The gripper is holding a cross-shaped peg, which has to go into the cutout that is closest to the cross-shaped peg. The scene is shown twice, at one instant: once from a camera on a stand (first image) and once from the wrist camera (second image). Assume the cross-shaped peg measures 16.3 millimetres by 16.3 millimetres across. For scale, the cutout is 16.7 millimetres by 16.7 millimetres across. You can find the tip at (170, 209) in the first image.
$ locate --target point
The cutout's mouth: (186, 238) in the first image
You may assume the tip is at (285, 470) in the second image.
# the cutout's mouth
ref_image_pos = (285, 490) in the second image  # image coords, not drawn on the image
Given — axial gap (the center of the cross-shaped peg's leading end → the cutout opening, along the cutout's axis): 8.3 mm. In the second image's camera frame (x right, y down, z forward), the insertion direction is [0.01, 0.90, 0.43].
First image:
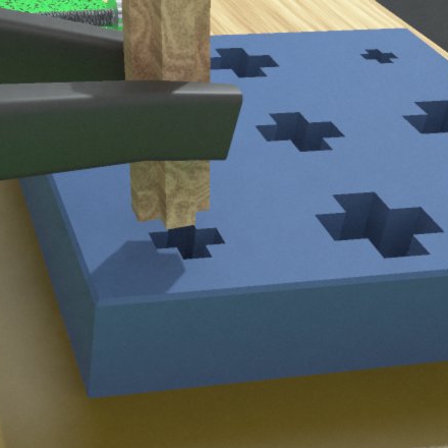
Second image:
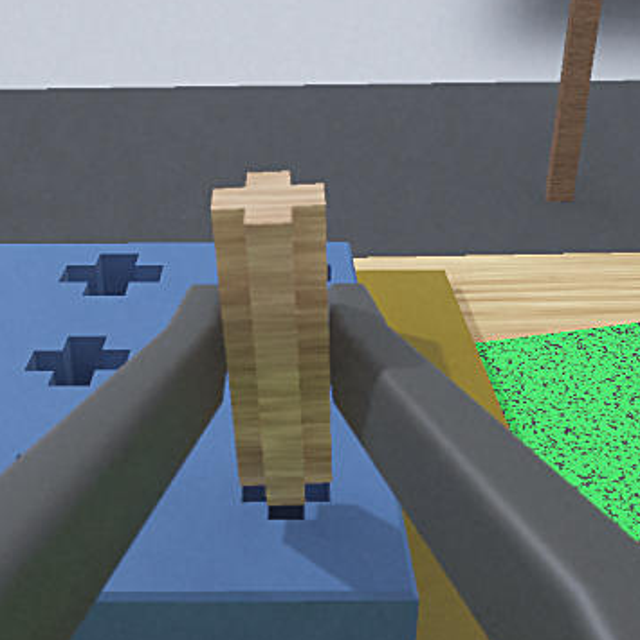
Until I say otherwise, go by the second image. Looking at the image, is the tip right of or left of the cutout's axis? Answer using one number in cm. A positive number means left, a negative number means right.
0.01

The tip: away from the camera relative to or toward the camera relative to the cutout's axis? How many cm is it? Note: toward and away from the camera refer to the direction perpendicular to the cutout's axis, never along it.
toward, 0.49 cm

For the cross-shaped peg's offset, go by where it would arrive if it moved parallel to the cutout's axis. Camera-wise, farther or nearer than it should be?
Nearer

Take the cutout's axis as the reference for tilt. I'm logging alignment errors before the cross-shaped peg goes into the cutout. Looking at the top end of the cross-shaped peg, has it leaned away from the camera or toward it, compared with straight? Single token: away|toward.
toward

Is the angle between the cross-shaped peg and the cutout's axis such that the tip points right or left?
right

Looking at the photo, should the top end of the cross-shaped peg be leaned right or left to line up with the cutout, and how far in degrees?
Right, 3°
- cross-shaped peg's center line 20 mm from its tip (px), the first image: (168, 128)
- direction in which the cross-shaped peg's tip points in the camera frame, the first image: [0.09, 0.82, 0.56]
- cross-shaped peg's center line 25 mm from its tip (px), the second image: (278, 360)
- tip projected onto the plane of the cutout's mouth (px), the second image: (285, 507)
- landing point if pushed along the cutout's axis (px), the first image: (166, 239)

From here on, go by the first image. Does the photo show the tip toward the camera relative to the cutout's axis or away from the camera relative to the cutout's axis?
toward

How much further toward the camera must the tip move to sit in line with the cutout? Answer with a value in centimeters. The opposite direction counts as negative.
-0.17
